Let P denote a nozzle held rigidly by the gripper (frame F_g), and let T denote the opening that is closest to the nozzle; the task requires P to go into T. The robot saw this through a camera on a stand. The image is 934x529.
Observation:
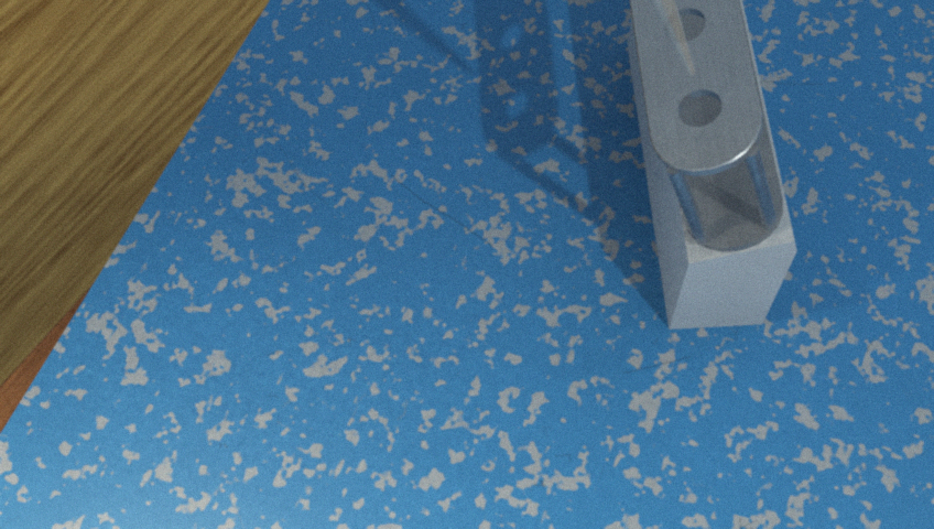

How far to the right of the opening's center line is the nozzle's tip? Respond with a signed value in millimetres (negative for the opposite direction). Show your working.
Tip at [691, 72], opening at [699, 108]
Gap along the axis ≈ 19.4 mm
Pushed straight in, it lands at [703, 109]
Its miss has a component of 3.1 px right
Scale that way ≈ 3.37 px/mm
Offset = 3.1 / 3.37 = 0.9 mm
Answer: 0.9
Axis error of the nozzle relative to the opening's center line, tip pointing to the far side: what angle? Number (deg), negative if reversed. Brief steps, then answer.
If it were straight, the nozzle would be seen about 37° from end-on
It's seen about 53° from end-on
Its tail end leans 53 - 37 = 16° to the far side, so its tip points to the near side
Answer: -16
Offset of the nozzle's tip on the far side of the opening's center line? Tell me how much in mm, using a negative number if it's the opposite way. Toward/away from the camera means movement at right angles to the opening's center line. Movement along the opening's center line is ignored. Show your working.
Tip at [691, 72], opening at [699, 108]
Gap along the axis ≈ 19.4 mm
Pushed straight in, it lands at [703, 109]
Its miss has a component of 2.7 px to the near side
Scale that way ≈ 2.67 px/mm
Offset = 2.7 / 2.67 = 1.0 mm
Answer: -1.0
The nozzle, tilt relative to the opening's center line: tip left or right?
right
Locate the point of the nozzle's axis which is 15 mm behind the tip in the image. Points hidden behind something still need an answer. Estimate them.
[675, 32]
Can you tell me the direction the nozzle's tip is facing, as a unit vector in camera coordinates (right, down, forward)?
[0.43, 0.63, 0.64]
